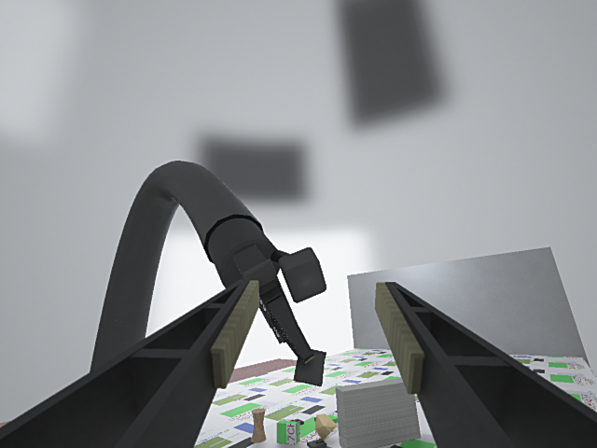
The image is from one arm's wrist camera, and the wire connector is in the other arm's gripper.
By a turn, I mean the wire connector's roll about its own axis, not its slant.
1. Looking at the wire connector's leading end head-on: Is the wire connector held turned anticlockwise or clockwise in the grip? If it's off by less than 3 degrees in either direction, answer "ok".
Clockwise
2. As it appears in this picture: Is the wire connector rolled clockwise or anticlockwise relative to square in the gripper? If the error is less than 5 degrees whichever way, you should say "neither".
Clockwise
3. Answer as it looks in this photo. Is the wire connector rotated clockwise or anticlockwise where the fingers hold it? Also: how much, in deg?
22.6 degrees clockwise
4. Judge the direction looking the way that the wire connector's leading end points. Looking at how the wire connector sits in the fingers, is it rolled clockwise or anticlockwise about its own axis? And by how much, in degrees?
22.6 degrees anticlockwise
